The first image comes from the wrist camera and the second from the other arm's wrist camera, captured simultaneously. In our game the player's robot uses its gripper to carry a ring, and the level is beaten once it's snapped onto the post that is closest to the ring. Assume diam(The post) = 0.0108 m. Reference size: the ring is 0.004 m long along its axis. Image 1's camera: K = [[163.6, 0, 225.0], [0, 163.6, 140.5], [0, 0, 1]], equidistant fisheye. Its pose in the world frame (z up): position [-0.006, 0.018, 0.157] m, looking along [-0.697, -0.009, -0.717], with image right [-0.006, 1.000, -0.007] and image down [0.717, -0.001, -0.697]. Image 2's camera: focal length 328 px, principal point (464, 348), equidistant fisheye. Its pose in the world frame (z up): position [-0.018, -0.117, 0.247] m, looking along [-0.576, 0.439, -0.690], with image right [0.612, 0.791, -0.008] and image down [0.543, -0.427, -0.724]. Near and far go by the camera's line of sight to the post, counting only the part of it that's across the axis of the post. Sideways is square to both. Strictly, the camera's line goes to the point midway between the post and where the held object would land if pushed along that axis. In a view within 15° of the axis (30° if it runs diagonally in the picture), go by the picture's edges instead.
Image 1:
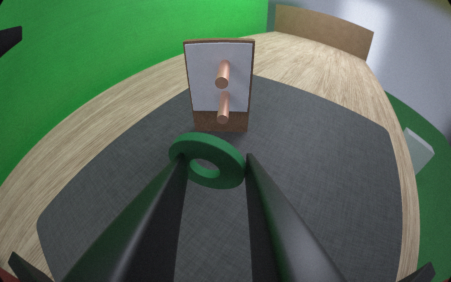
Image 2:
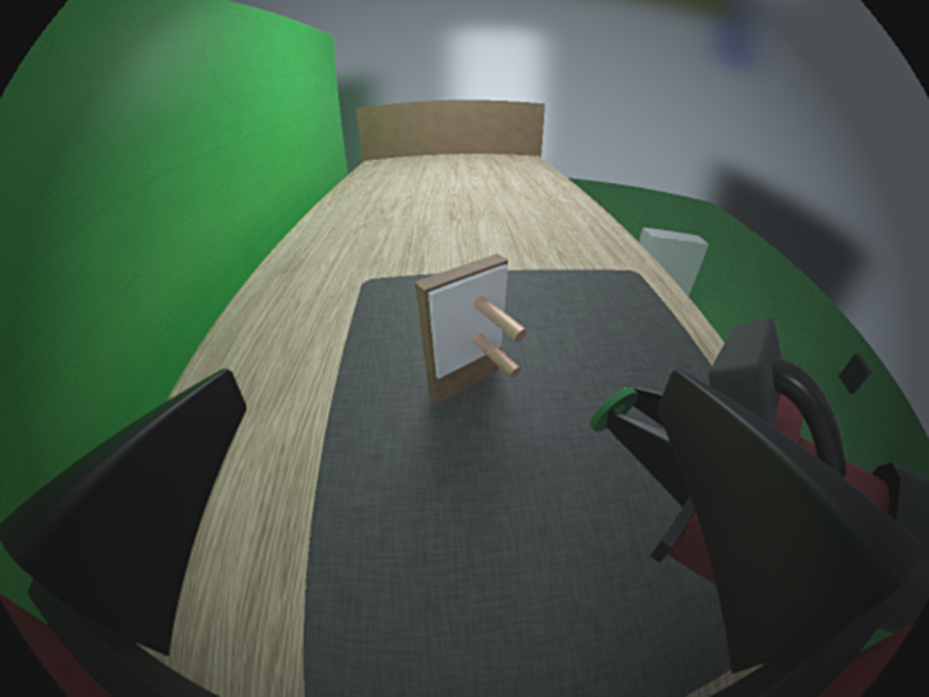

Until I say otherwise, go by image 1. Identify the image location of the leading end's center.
(207, 160)

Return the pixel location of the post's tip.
(221, 83)

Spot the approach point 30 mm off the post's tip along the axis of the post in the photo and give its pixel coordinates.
(218, 102)

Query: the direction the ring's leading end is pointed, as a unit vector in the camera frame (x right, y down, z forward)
[0.26, -0.70, 0.66]

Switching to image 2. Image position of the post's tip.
(521, 335)

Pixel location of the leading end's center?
(612, 407)

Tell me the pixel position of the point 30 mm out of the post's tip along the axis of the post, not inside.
(552, 361)

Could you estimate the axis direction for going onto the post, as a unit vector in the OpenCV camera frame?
[-0.57, -0.56, 0.60]

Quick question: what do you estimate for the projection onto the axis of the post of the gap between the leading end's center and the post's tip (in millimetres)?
79.4

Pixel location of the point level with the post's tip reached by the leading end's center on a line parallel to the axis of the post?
(521, 332)

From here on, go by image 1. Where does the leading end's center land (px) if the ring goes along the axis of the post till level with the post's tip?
(221, 79)

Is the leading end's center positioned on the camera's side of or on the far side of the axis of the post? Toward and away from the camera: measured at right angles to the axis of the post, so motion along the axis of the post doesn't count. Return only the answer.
camera's side

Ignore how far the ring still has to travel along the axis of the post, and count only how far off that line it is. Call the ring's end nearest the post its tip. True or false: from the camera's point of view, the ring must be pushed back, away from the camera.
True

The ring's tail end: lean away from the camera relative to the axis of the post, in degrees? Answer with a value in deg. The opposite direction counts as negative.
3

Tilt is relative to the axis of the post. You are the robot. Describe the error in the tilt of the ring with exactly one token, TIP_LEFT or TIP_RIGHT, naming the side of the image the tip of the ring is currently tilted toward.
TIP_RIGHT

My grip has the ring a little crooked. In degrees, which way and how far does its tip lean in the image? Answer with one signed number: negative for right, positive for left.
-12°
